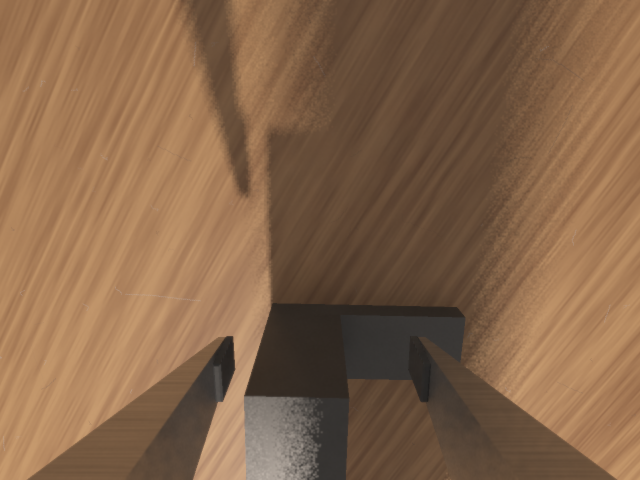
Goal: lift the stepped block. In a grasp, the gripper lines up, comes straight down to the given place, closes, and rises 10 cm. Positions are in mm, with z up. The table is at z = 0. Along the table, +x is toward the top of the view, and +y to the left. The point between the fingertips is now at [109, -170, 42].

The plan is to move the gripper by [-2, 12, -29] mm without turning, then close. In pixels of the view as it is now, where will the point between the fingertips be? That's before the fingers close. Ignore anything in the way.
[287, 315]

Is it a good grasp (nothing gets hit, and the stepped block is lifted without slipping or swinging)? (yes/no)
yes

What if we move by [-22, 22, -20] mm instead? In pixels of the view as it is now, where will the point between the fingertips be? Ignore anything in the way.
[259, 380]

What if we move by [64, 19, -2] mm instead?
[250, 126]

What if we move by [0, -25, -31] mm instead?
[389, 309]
